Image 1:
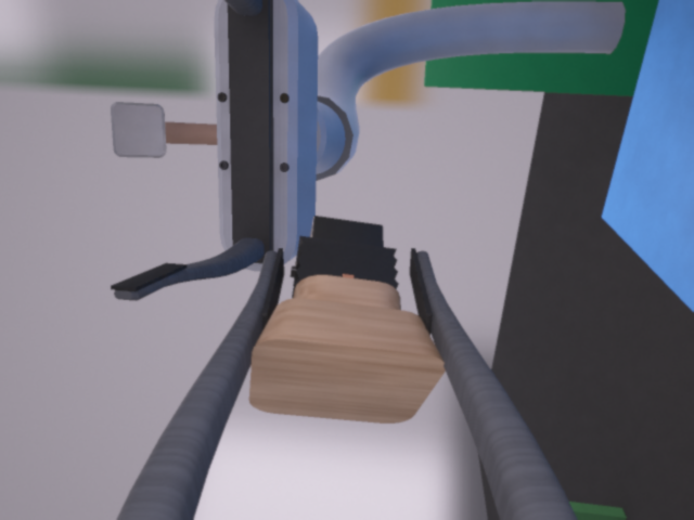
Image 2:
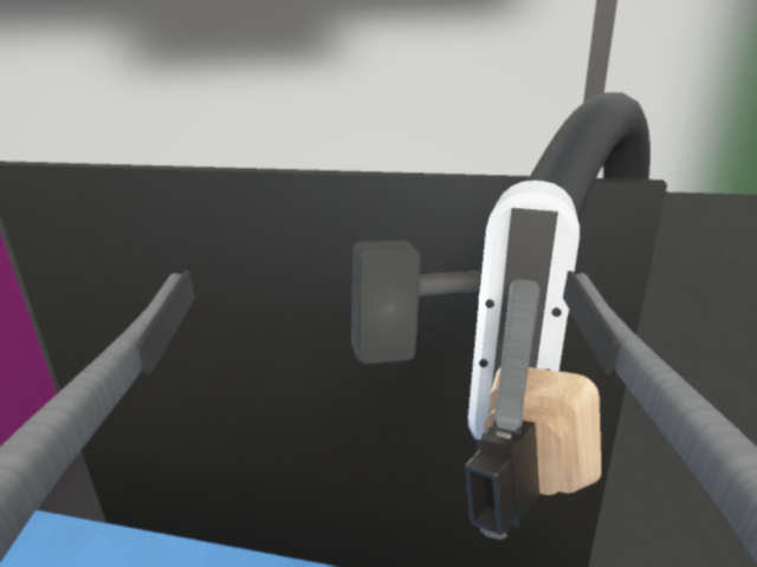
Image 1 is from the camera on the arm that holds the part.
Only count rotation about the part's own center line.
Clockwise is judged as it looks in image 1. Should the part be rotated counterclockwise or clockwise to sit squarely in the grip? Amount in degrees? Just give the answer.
counterclockwise, 10°
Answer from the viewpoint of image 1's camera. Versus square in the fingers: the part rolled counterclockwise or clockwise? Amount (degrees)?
clockwise, 10°
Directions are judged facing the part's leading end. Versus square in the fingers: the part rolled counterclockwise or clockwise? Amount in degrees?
counterclockwise, 10°
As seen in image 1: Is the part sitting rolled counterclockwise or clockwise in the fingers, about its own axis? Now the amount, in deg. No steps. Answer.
clockwise, 10°
